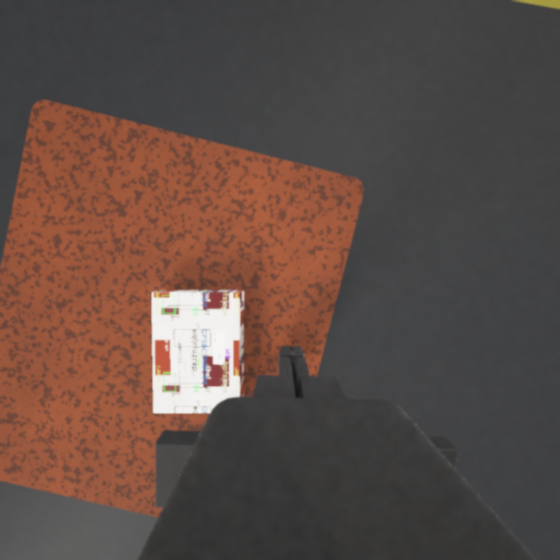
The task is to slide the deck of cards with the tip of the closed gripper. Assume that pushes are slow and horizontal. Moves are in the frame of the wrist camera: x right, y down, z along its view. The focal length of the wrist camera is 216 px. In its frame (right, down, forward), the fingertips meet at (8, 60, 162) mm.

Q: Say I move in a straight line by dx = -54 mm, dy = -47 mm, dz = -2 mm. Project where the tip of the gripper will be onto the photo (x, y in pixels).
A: (217, 298)

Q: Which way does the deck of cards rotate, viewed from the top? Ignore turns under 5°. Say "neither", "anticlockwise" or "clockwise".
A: anticlockwise
